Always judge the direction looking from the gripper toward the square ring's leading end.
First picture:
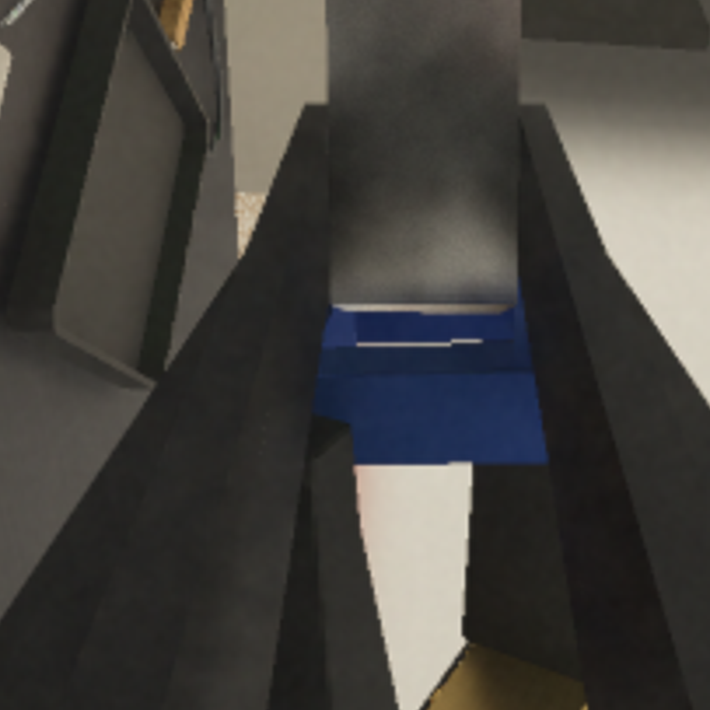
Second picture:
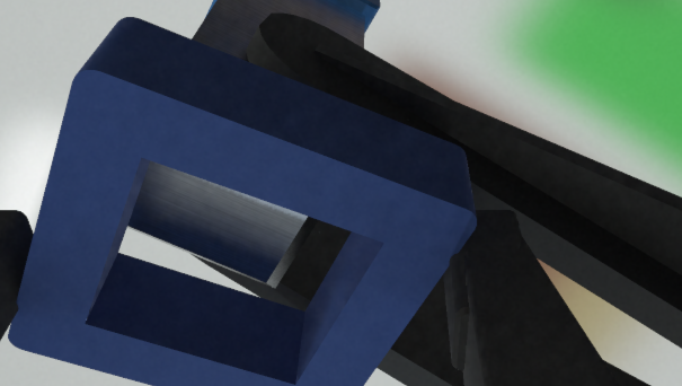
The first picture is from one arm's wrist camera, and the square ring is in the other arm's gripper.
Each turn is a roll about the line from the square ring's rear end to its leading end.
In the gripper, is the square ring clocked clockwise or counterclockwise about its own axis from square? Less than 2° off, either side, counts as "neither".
clockwise
